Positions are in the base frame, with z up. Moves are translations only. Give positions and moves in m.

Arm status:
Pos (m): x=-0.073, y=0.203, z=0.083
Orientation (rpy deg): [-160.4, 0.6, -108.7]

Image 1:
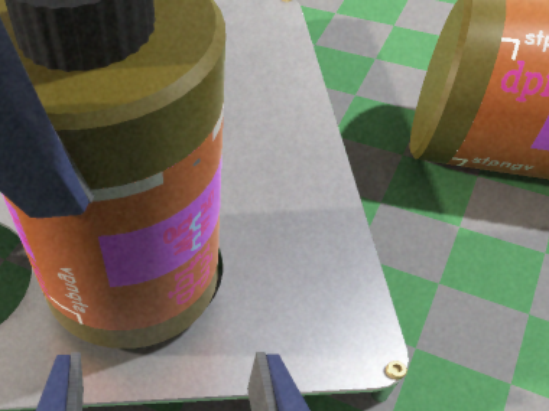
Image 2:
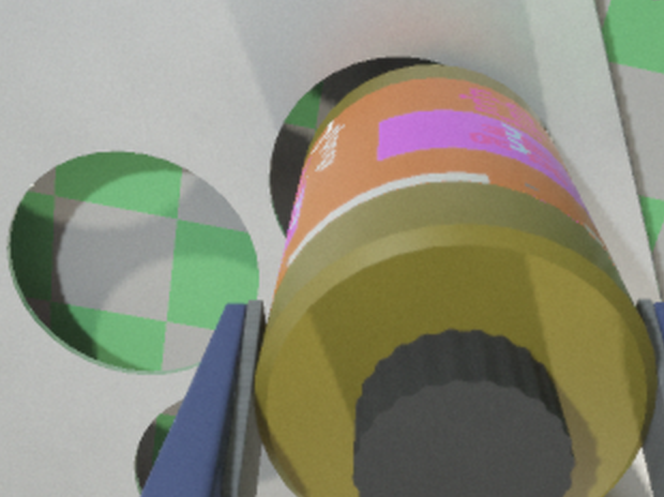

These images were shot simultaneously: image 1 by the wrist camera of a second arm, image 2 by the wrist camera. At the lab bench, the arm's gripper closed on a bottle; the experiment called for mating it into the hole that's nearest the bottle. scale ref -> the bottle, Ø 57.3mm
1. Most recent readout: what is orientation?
[-160.4, 0.6, -108.7]
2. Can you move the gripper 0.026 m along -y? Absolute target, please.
x=-0.073, y=0.177, z=0.083
